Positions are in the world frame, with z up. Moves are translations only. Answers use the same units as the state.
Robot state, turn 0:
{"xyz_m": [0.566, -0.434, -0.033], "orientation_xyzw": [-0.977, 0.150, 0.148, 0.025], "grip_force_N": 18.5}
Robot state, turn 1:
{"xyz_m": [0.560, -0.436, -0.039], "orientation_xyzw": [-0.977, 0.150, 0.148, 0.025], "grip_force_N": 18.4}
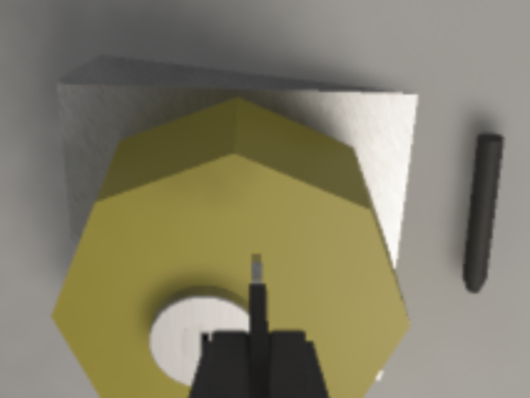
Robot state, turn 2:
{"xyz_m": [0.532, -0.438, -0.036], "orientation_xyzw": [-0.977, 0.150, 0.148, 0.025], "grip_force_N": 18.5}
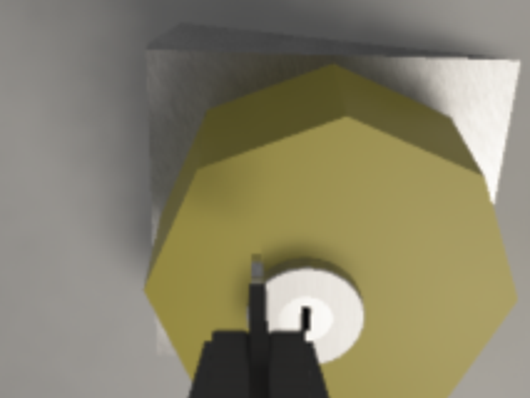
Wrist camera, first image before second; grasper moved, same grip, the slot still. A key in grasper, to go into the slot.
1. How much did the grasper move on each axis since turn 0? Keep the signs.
[-0.034, -0.004, -0.003]
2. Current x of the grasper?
0.532
